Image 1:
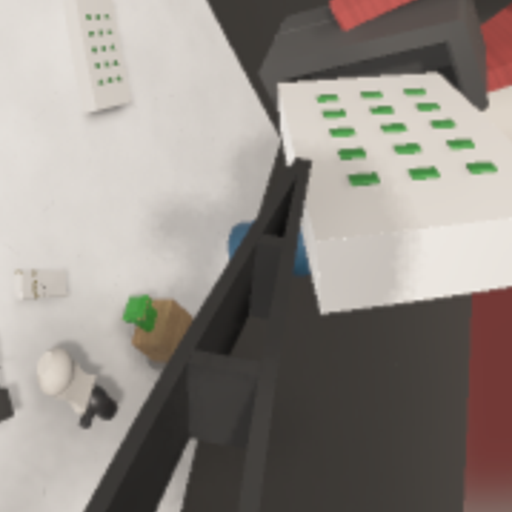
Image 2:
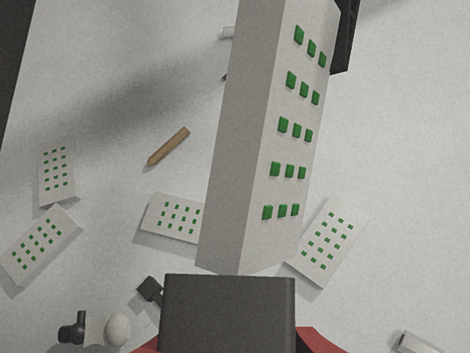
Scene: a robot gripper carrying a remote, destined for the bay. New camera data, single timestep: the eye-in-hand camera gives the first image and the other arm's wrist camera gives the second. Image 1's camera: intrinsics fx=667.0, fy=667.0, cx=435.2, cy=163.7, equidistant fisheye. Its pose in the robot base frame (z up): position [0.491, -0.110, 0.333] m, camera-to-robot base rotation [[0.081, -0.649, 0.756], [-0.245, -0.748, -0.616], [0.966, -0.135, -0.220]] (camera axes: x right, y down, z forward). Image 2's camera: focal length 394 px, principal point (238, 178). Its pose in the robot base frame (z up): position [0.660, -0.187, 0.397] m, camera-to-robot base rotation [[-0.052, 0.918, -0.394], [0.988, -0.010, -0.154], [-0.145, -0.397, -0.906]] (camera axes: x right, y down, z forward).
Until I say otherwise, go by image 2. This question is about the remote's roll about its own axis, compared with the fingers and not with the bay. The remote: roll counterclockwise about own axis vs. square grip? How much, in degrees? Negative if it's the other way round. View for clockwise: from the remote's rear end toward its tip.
13.0
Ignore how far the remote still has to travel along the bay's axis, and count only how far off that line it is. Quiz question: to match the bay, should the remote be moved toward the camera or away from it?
Toward it
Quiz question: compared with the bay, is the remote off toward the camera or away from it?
Away from it
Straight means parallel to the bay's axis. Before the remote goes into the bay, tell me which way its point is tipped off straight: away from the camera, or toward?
Away
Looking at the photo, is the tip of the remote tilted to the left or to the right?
To the left.
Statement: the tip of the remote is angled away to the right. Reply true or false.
false
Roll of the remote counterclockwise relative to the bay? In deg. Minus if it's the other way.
-19.0
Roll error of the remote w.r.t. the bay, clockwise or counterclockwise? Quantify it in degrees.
clockwise, 19.0°
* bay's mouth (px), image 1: (372, 88)
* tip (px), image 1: (359, 101)
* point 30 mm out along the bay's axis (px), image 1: (358, 156)
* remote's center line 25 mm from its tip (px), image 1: (378, 132)
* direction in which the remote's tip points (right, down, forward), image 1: [-0.28, -0.38, 0.88]
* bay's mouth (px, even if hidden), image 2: (242, 289)
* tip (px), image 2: (252, 260)
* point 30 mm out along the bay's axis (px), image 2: (246, 192)
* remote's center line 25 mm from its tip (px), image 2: (266, 180)
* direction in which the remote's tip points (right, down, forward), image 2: [-0.17, 0.98, 0.05]
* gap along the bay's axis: 8.7 mm
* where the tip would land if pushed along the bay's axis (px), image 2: (251, 289)
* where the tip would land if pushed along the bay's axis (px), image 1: (363, 83)
